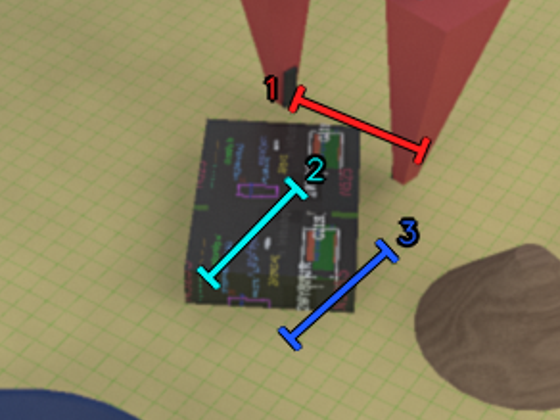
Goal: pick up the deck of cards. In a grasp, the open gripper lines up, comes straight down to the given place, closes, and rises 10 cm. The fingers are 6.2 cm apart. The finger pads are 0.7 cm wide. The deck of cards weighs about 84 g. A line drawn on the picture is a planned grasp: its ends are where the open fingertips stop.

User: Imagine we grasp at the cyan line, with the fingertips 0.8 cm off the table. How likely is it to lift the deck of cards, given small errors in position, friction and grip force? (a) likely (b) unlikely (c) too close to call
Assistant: b
